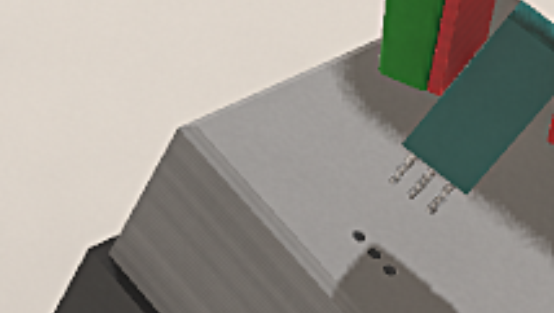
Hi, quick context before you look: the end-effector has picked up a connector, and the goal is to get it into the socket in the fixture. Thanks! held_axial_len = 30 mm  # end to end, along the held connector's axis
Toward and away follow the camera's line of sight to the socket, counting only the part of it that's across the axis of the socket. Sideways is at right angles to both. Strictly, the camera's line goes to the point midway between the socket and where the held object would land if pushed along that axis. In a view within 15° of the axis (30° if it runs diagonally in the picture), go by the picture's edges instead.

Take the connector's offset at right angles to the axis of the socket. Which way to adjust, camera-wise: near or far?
Near.
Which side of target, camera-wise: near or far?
Far.
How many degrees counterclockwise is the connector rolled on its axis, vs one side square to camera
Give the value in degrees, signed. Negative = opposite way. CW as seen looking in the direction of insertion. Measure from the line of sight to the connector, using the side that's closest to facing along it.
+1
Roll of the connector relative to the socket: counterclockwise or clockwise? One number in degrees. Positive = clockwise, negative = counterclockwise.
-18
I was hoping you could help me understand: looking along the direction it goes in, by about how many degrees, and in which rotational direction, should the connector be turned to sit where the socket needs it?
18° clockwise
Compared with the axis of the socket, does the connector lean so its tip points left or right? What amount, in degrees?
Left, 5 degrees
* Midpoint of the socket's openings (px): (374, 252)
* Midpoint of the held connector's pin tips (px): (411, 195)
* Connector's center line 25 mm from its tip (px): (526, 60)
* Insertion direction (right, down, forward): [-0.18, 0.65, 0.74]
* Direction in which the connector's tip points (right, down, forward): [-0.26, 0.60, 0.76]
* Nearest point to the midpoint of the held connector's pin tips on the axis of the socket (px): (402, 209)
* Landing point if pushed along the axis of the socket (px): (383, 238)
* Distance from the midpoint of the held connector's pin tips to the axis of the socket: 3 mm
